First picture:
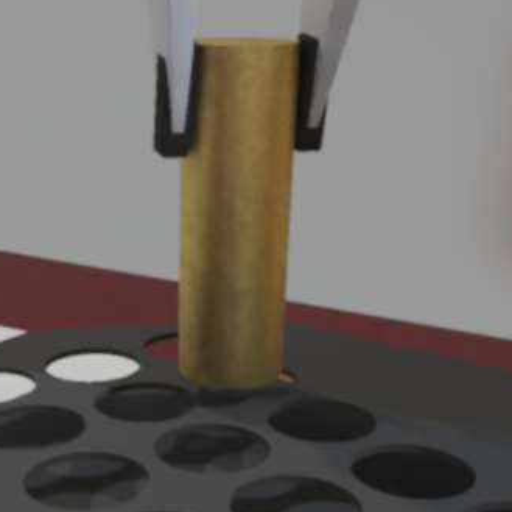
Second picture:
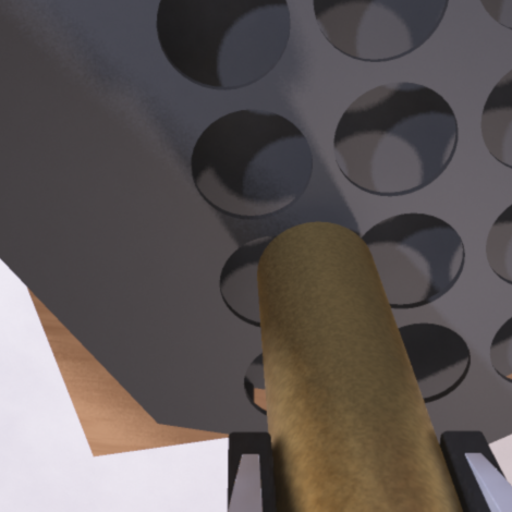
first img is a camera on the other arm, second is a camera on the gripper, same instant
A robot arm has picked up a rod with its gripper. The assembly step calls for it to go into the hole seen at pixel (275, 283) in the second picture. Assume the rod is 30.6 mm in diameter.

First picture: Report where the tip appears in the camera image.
(230, 367)
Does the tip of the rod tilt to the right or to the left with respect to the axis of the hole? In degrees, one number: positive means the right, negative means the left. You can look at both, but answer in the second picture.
-1
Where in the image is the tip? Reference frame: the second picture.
(315, 273)
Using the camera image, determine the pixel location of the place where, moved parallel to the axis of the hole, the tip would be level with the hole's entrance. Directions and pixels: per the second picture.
(312, 257)
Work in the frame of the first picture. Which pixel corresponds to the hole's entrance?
(248, 379)
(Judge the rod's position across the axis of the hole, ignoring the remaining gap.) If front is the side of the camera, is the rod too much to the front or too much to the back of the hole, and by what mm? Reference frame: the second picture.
Too much to the front, 7.1 mm.
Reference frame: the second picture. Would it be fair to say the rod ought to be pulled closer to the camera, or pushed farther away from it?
pushed
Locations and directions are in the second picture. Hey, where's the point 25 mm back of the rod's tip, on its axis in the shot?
(327, 330)
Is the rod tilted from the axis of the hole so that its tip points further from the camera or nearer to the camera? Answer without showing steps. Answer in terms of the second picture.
Further
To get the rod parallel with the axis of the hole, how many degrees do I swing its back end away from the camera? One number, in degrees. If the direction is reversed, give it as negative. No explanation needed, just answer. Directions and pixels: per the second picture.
2
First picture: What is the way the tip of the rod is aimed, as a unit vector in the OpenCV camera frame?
[0.00, 0.91, 0.42]
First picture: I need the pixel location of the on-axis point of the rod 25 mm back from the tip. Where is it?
(232, 287)
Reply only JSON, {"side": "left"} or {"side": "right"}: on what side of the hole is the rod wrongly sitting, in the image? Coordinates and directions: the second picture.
{"side": "right"}
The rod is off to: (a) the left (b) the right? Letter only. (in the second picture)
b
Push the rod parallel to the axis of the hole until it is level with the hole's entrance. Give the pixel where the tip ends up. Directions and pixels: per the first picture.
(229, 392)
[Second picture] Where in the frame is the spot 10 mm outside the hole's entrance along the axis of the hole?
(277, 305)
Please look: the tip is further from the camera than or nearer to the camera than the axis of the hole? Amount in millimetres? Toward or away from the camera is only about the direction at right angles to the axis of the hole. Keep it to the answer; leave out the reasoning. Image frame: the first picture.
11.8 mm nearer
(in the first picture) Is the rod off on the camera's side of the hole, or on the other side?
the camera's side
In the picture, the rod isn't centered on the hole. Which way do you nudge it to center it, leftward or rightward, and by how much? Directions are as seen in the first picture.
Rightward, 5.7 mm
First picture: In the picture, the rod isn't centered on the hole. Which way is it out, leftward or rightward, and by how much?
Leftward, 5.7 mm
